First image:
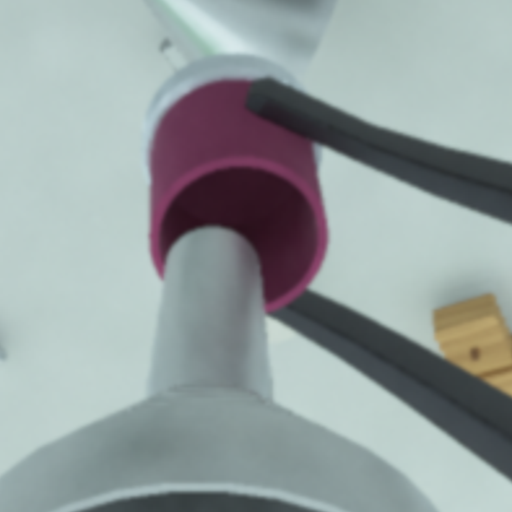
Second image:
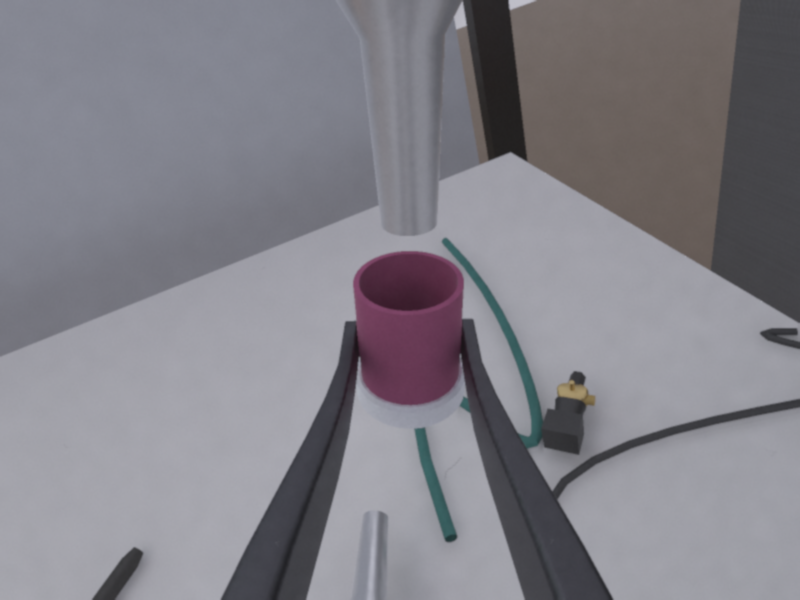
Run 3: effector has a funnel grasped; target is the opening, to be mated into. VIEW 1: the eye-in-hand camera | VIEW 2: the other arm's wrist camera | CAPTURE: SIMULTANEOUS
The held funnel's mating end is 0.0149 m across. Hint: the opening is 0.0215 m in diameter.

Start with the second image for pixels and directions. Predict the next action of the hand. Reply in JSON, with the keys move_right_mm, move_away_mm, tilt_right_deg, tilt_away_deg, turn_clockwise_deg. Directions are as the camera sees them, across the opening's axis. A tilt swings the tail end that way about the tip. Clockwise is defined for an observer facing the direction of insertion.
{"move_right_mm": -0.4, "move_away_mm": -4.3, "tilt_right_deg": 1, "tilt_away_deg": -2, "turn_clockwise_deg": 0}
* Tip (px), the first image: (212, 269)
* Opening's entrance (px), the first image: (238, 240)
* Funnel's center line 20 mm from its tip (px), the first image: (210, 354)
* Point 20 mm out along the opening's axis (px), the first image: (244, 317)
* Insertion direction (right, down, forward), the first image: [0.01, -0.60, 0.80]
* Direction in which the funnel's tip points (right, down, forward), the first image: [0.05, -0.60, 0.80]
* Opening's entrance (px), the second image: (408, 280)
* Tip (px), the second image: (409, 222)
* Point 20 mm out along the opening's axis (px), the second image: (406, 196)
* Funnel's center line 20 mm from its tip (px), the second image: (405, 128)
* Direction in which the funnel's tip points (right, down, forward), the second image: [0.05, 0.82, 0.57]
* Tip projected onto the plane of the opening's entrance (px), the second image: (409, 269)
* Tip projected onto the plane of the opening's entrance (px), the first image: (210, 226)
